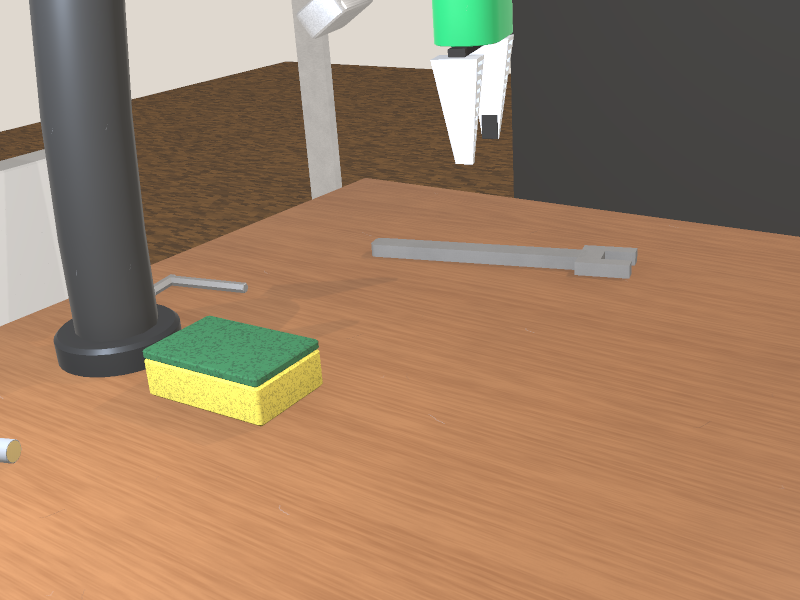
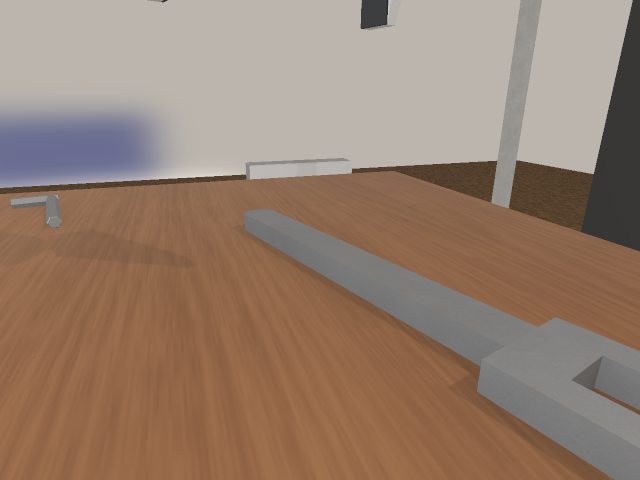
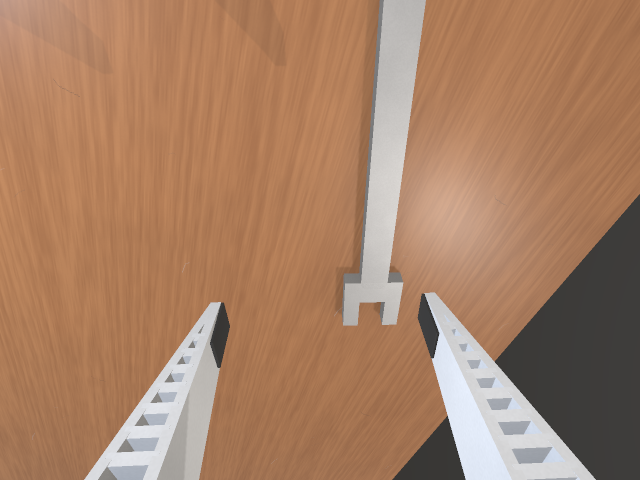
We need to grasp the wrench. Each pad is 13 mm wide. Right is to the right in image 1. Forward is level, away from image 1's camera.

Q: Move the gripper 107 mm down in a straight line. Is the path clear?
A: No
